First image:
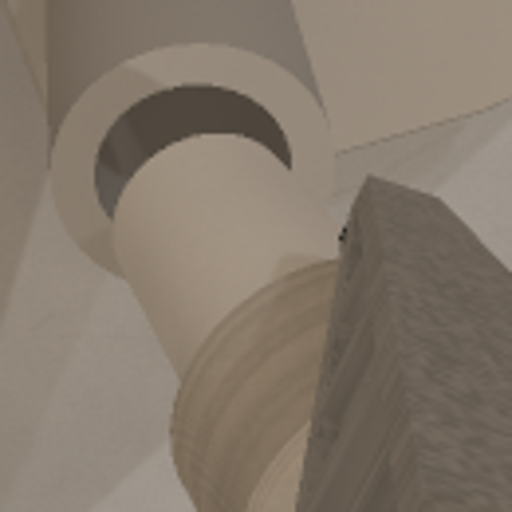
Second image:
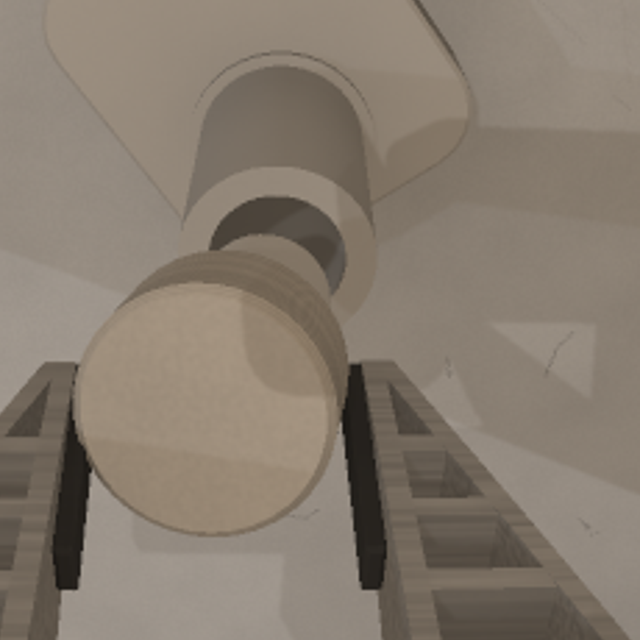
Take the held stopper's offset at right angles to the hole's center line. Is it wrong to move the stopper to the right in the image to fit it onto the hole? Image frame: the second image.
No
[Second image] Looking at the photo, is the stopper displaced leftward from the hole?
Yes
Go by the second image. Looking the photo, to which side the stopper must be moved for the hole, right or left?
Right
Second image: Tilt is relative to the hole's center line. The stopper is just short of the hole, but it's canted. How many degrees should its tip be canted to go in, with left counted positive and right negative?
+6.5°
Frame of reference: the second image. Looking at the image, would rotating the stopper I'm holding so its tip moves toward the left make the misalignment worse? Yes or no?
No
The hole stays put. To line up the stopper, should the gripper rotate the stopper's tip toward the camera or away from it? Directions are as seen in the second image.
Rotate the tip 12.3° toward the camera.
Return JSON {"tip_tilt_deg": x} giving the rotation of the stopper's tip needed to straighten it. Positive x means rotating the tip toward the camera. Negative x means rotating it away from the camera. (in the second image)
{"tip_tilt_deg": 12.3}
